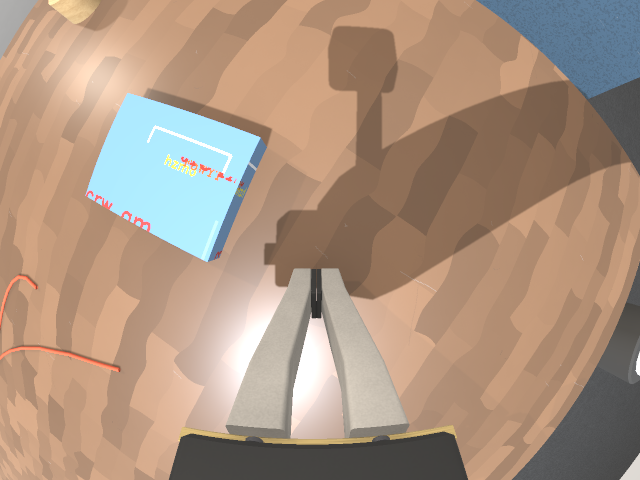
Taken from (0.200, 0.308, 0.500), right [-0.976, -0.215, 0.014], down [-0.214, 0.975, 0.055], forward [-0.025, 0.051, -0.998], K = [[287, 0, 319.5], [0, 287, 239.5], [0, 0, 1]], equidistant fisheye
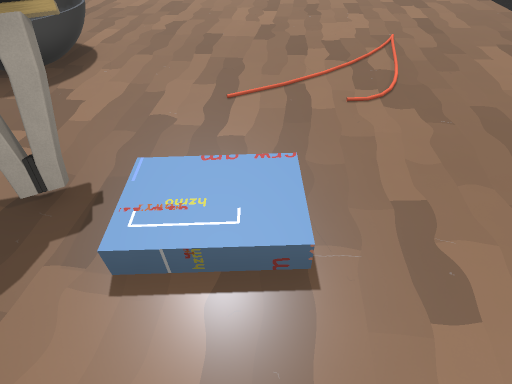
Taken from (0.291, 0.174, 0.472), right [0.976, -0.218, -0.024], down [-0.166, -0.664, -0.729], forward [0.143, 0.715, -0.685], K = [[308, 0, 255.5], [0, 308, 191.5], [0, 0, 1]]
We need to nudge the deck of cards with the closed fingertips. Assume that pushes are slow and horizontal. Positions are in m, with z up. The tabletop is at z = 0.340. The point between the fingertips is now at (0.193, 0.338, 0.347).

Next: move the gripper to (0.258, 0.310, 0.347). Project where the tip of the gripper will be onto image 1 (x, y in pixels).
(213, 205)

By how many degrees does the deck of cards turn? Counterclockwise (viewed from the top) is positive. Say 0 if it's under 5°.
0
